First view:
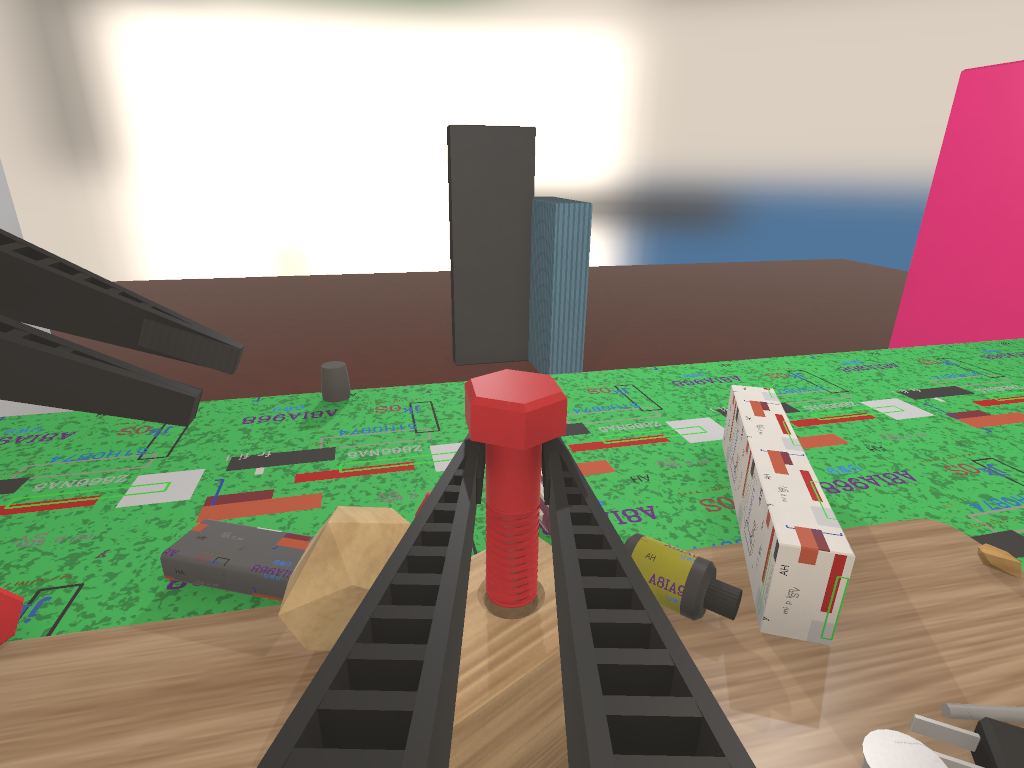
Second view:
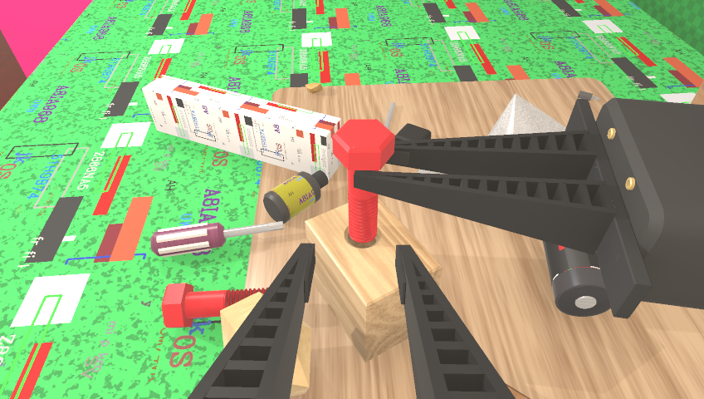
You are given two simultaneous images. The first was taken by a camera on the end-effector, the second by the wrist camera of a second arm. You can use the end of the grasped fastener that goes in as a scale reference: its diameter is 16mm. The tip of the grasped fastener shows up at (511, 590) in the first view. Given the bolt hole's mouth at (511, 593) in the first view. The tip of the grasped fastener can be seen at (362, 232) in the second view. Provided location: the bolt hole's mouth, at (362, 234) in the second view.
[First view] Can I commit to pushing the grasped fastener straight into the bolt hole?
Yes. It's lined up and straight, so push it straight in.
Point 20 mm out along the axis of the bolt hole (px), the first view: (512, 539)
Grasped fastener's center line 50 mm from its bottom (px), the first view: (513, 444)
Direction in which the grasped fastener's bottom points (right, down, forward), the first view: [-0.01, 0.93, 0.35]
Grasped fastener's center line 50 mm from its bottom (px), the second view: (363, 162)
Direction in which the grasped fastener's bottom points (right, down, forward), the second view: [0.01, 0.72, 0.69]
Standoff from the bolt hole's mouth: 0.12 cm
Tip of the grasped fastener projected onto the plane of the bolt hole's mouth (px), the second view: (362, 234)
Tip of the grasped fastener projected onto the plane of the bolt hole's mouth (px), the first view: (511, 593)
